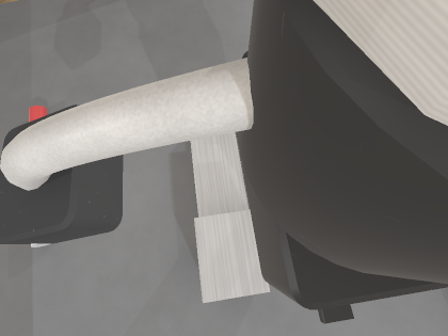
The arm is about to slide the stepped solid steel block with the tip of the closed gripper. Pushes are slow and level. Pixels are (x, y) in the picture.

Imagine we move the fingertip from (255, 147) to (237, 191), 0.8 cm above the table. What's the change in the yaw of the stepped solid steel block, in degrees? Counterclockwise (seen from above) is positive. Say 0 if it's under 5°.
11
